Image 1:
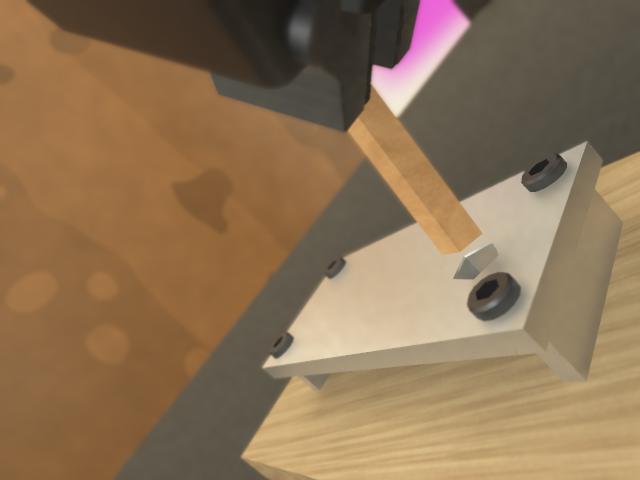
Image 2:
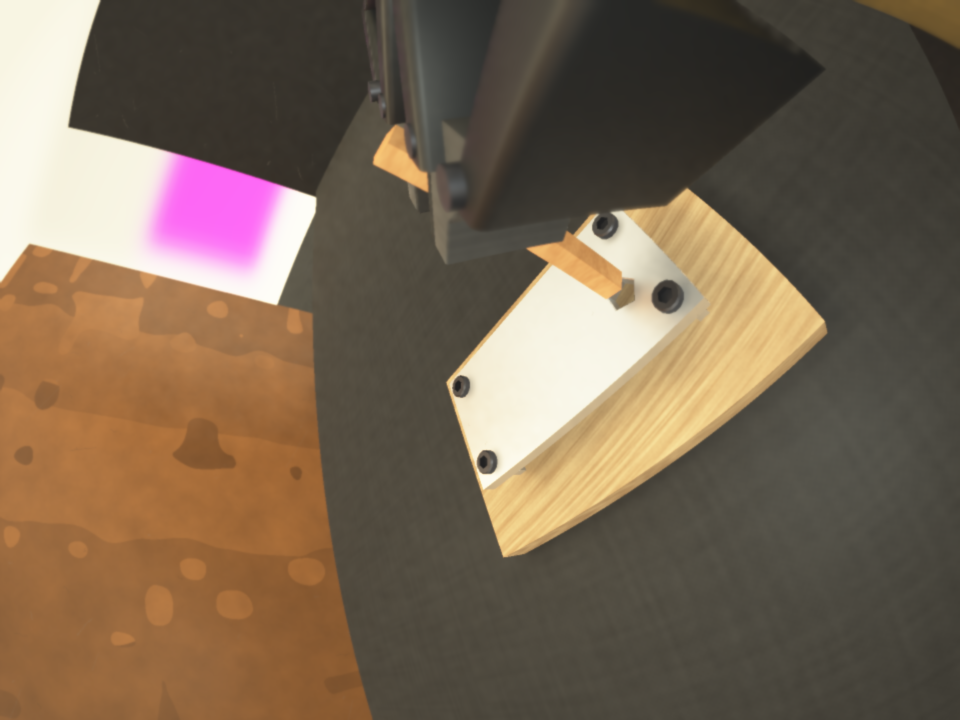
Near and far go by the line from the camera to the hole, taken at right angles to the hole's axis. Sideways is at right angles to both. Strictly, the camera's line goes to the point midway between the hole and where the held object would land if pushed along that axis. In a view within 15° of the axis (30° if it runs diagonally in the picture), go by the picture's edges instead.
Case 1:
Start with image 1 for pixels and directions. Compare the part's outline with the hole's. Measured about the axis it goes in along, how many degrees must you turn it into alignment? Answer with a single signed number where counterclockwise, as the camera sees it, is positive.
-3 degrees

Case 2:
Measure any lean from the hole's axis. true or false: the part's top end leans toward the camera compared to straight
false

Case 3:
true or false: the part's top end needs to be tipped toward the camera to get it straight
true

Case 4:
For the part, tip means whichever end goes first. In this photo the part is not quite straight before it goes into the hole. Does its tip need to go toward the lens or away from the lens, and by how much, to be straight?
Away from the lens, 5°

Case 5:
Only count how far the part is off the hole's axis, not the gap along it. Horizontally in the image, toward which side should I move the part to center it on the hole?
The left.

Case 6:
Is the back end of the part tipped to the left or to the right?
right
